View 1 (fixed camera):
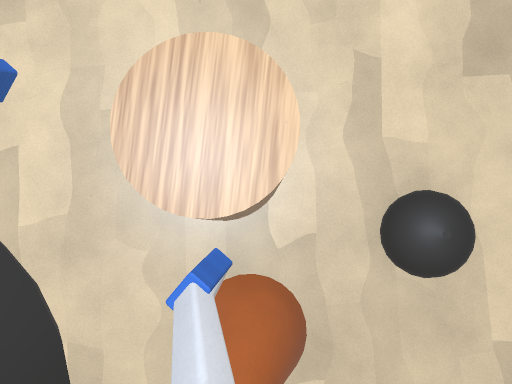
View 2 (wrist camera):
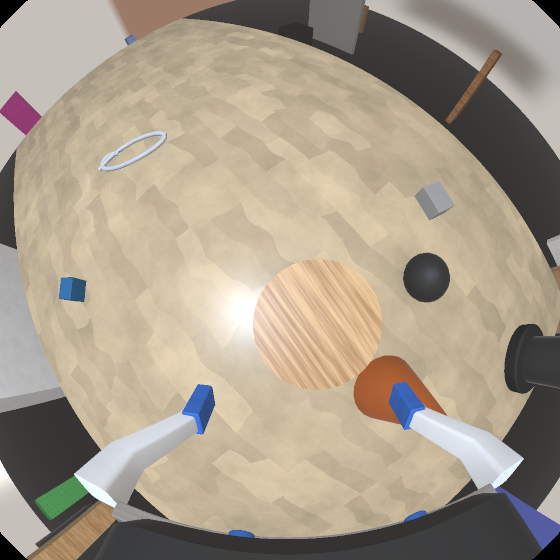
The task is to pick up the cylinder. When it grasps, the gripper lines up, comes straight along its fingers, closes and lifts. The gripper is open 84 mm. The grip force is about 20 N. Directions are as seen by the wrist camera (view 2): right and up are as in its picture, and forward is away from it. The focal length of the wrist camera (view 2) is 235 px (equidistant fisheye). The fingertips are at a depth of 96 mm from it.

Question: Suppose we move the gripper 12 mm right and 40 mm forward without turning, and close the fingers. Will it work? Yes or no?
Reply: No

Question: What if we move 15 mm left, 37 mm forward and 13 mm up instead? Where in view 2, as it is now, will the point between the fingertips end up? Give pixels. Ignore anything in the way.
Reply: (272, 349)

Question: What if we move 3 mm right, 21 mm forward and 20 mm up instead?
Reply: (308, 346)
